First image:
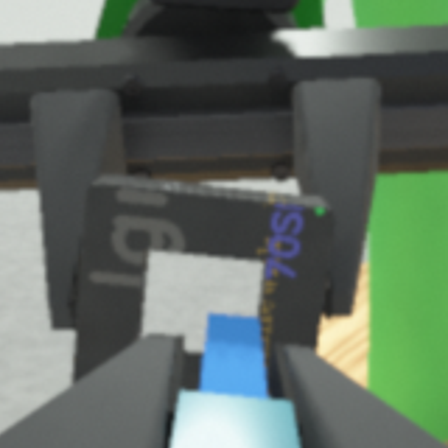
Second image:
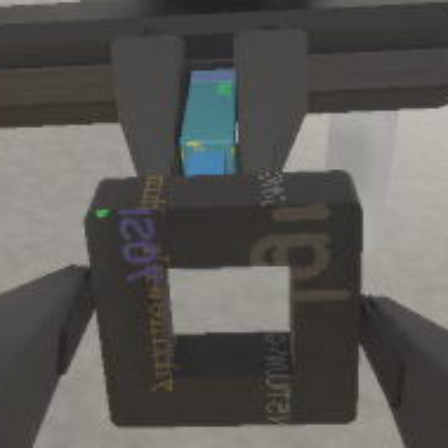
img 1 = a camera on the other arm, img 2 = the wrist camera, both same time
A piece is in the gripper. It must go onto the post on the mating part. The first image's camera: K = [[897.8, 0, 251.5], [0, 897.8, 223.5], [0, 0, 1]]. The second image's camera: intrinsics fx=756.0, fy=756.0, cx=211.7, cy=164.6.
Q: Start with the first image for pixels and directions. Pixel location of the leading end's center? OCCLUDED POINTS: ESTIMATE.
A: (199, 315)

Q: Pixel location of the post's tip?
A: (230, 336)

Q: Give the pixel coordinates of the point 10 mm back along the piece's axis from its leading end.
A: (202, 298)

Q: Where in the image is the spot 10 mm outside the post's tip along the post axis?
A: (230, 316)

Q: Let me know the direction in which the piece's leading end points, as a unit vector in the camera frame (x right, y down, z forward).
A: [0.02, 0.18, -0.98]

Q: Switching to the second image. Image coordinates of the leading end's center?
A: (228, 282)

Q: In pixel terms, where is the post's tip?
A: (200, 255)

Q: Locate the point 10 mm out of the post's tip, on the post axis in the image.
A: (197, 290)

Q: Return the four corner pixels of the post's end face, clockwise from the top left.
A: (187, 245), (212, 244), (213, 266), (188, 267)

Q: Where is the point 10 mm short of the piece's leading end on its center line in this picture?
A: (227, 321)

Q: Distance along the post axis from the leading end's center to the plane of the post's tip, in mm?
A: 8.3 mm

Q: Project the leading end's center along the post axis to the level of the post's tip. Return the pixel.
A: (229, 255)

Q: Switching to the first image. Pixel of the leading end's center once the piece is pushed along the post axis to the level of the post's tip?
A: (197, 332)

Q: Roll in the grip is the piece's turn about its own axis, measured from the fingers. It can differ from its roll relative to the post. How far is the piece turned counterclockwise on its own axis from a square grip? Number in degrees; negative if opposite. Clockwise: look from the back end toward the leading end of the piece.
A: 9

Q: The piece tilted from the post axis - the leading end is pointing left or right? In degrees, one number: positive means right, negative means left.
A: 0

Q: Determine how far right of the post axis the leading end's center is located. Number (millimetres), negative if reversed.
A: -4.6

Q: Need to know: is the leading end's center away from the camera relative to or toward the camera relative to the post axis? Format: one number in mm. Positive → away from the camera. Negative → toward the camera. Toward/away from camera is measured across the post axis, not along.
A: -0.2

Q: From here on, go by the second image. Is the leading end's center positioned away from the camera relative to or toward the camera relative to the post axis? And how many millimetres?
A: Toward, 0.5 mm

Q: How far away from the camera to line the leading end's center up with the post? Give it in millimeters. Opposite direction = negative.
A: 0.5
